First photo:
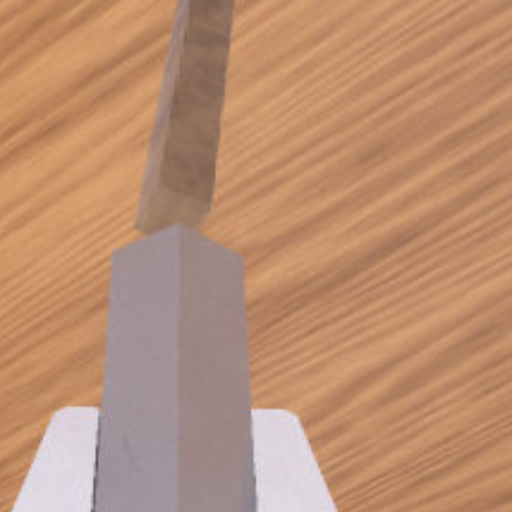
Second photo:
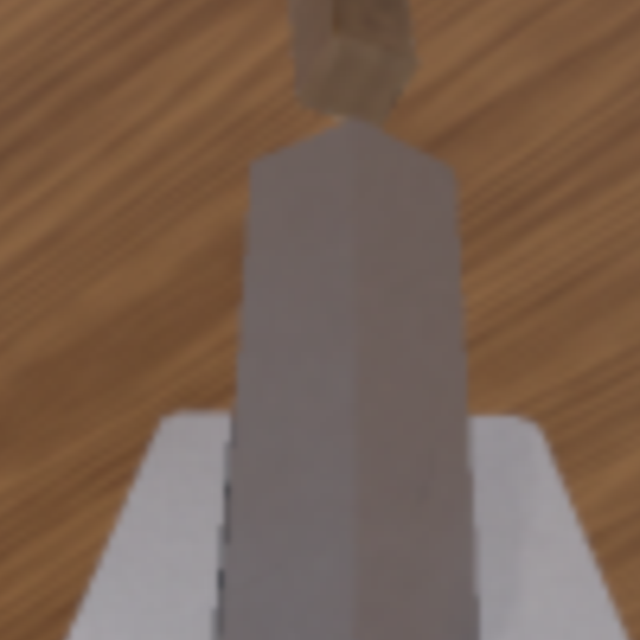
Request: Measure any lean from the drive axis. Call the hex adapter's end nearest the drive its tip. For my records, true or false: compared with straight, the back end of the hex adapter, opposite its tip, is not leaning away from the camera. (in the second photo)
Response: True

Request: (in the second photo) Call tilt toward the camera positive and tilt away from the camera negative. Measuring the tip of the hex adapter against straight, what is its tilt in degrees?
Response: -3.1°

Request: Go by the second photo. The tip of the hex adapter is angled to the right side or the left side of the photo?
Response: It is angled to the right side.

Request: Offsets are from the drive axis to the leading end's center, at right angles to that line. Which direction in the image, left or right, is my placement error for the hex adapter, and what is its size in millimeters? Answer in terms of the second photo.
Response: Left, 1.4 mm

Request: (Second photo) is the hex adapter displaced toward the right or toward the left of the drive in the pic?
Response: toward the left

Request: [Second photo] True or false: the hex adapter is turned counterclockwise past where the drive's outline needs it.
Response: True

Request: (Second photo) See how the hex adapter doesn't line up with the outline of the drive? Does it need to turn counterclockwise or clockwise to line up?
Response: clockwise
